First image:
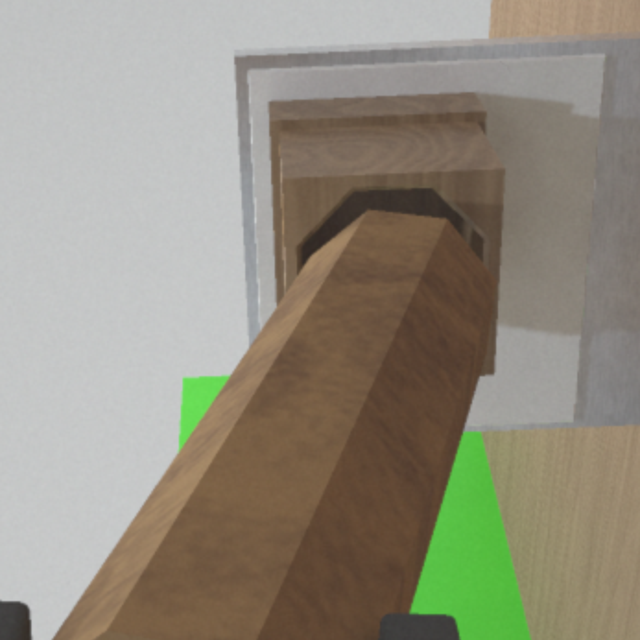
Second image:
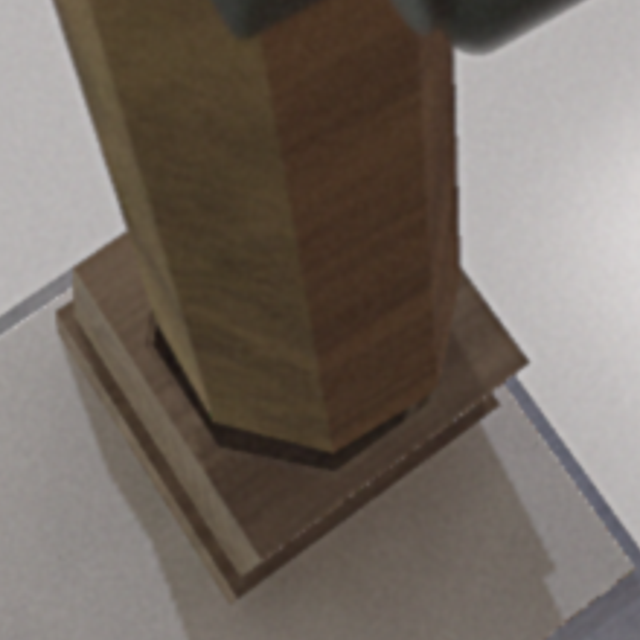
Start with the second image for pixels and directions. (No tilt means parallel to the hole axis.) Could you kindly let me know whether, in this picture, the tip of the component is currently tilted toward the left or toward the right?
The tip is tilted toward the right.
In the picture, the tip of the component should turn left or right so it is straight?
left
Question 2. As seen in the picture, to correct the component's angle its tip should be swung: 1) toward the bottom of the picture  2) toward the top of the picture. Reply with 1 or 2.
2
